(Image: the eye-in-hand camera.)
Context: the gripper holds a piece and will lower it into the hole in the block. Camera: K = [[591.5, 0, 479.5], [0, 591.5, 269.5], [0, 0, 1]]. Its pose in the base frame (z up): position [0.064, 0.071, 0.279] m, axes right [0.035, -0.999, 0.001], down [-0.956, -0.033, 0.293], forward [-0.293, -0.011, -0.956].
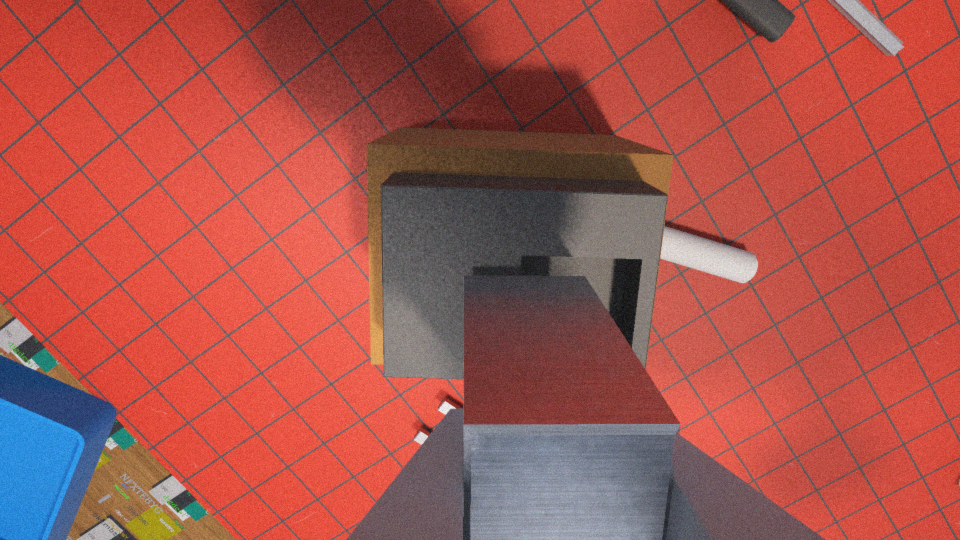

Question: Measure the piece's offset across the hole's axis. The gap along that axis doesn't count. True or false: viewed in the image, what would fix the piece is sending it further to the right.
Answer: True
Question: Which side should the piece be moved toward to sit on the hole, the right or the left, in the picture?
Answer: right
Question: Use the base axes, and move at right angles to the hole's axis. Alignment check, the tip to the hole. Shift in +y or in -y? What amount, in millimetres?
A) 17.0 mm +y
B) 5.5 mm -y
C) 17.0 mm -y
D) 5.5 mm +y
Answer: C
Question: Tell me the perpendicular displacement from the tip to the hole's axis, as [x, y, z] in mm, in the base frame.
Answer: [2.6, -17.0, 0.0]
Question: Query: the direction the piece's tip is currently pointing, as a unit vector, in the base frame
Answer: [0.00, 0.02, -1.00]
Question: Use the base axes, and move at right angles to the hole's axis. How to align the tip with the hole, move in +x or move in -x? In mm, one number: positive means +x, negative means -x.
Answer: 2.6
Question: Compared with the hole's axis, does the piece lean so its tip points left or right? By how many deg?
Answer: 1 degree left
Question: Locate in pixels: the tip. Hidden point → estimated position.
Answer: (522, 330)
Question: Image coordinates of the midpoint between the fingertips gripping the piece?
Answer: (544, 437)
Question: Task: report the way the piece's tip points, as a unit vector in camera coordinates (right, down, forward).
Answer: [-0.02, -0.29, 0.96]
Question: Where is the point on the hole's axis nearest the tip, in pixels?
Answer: (581, 323)
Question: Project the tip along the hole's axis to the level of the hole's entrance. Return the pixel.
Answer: (520, 320)
